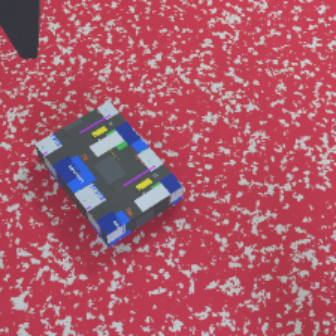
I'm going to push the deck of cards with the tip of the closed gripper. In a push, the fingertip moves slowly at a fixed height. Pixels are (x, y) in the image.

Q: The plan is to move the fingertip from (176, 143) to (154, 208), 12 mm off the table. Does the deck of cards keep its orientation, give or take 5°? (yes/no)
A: no
